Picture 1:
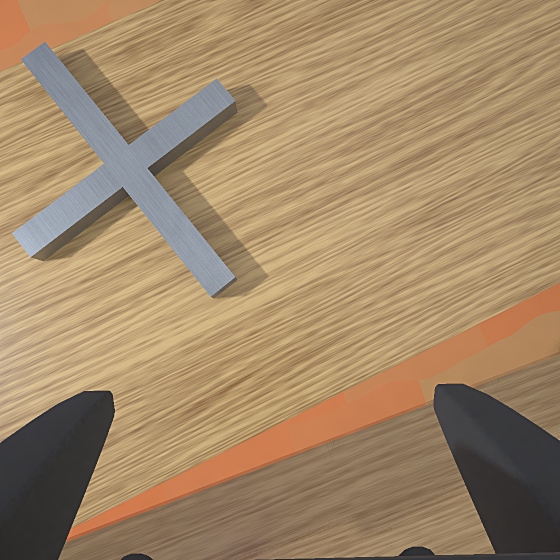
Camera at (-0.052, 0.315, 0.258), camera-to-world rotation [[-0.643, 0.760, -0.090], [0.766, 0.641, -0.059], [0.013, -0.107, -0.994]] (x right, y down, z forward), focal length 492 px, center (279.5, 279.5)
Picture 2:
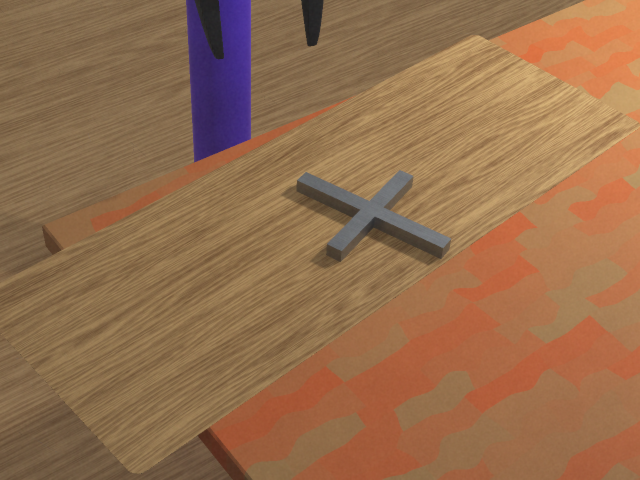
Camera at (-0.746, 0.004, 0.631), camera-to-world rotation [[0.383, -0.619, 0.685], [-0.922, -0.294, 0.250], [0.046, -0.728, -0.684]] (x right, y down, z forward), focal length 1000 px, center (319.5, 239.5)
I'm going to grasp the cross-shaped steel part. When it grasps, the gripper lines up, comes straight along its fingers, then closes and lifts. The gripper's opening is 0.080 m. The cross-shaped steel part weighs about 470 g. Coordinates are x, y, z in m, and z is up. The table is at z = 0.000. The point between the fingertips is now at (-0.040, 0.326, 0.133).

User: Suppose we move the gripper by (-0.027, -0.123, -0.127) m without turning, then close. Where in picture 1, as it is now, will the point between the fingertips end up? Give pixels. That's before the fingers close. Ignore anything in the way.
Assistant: (128, 173)

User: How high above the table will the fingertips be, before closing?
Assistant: 0.006 m

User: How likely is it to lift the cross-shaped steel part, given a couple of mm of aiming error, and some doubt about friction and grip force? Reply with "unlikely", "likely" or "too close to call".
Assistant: too close to call
